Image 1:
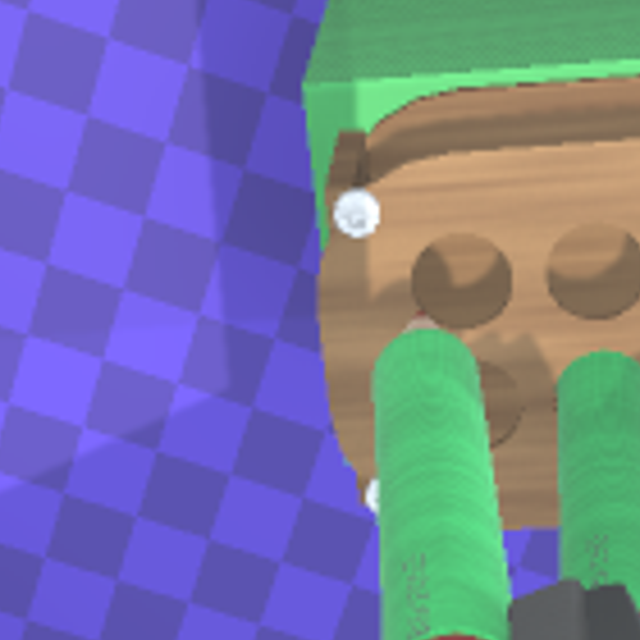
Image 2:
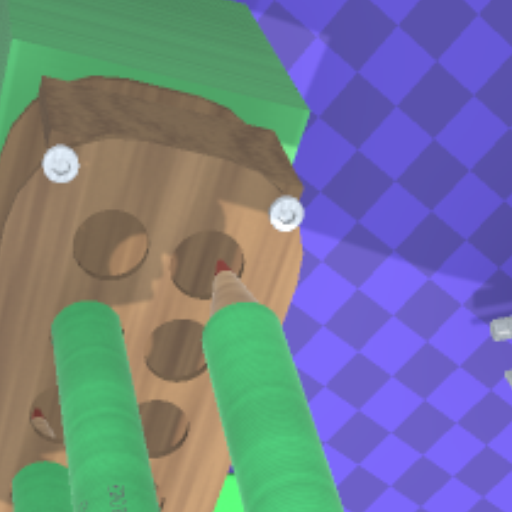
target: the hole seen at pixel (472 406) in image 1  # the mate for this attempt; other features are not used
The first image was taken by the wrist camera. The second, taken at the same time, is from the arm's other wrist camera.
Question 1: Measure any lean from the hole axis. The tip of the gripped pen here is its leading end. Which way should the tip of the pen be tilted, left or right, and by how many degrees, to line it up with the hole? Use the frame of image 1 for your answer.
Right, 3.9 degrees
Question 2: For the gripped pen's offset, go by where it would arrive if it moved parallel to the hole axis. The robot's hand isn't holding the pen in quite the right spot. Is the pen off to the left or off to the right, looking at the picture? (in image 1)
It's off to the left.
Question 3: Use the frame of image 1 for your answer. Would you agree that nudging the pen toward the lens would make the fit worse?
Yes
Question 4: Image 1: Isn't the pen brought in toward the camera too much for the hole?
Yes
